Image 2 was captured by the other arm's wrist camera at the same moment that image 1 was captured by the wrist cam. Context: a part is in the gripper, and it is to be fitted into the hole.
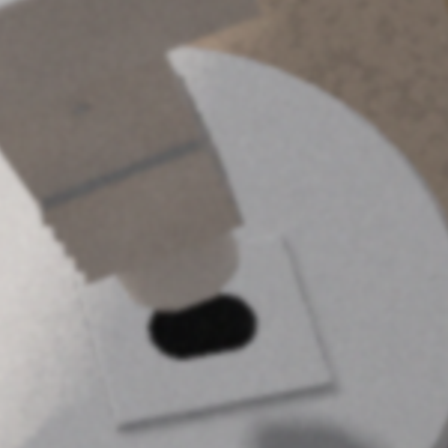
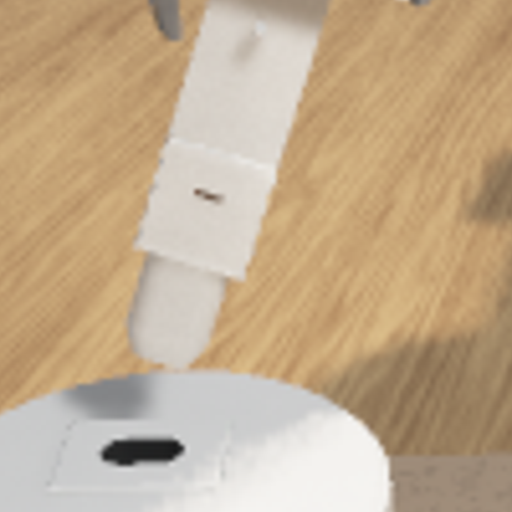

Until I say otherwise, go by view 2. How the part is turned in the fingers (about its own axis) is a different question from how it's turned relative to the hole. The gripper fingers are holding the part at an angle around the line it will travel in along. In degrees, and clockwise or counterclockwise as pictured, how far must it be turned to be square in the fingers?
22 degrees, counterclockwise
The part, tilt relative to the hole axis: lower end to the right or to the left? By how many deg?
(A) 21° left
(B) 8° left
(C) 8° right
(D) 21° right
A
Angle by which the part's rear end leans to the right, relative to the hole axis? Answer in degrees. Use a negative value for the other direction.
21
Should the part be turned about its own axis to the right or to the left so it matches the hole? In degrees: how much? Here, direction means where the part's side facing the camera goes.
left, 1°
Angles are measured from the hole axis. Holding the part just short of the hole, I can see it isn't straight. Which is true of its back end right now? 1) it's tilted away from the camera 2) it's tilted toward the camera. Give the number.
2
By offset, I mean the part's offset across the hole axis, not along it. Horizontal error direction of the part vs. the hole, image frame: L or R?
R
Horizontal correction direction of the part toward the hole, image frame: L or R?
L
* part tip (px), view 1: (189, 280)
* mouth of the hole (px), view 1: (202, 326)
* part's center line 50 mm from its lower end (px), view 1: (72, 81)
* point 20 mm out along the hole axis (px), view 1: (227, 244)
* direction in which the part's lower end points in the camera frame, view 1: [0.29, 0.34, 0.90]
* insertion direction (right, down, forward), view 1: [-0.06, 0.46, 0.89]
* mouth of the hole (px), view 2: (141, 451)
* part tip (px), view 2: (159, 355)
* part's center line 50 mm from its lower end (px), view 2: (248, 67)
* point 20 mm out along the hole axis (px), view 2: (128, 337)
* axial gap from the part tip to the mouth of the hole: 0.0160 m
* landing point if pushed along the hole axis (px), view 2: (169, 445)
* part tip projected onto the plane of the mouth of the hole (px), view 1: (172, 344)
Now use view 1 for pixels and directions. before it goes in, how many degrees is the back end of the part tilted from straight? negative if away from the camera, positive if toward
+12°
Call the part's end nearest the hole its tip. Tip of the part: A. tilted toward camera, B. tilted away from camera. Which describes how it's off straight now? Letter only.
B
